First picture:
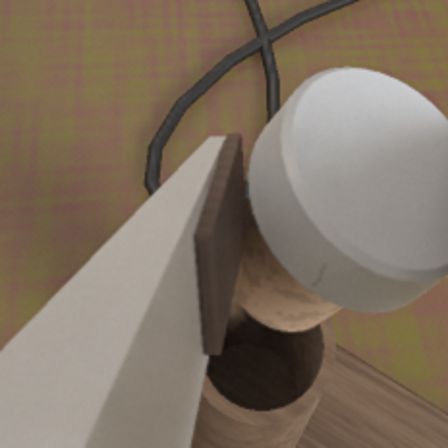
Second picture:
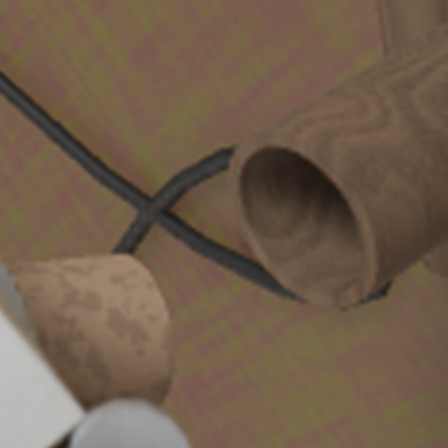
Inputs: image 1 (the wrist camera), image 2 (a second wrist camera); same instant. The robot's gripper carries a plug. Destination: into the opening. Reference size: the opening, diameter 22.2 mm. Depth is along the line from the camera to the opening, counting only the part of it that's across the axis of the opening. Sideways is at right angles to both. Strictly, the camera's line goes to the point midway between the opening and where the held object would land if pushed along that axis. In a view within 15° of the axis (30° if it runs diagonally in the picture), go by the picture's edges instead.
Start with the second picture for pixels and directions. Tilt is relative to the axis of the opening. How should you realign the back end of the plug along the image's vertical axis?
Tilt it down
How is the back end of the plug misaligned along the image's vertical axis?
Tilted up
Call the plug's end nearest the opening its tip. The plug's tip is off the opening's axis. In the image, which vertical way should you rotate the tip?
Up
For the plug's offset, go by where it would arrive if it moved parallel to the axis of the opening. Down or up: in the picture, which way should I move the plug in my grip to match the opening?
up
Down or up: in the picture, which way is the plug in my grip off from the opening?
down
